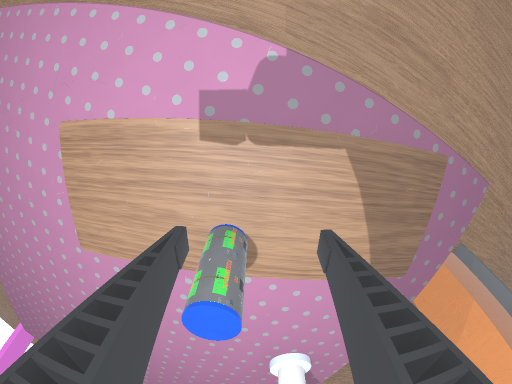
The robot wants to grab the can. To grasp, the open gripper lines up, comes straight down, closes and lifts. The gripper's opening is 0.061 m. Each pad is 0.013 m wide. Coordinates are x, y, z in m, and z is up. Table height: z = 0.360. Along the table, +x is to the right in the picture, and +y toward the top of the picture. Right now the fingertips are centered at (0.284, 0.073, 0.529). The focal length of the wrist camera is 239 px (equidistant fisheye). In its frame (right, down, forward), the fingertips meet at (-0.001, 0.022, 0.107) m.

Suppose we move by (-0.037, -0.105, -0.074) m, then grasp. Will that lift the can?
Yes.

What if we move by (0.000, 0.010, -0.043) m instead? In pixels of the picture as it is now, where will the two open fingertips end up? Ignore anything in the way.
(204, 185) and (304, 188)

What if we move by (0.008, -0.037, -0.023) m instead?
(217, 267) and (314, 269)

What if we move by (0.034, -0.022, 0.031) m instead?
(261, 325) and (394, 313)

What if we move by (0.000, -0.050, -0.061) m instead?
(216, 250) and (293, 252)
